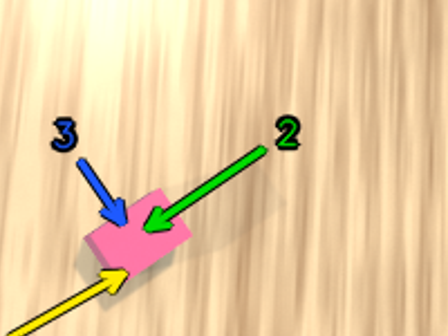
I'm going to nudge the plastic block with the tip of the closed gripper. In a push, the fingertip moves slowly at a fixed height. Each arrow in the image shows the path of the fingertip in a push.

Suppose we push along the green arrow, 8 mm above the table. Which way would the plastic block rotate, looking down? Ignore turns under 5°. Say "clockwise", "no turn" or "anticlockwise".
no turn
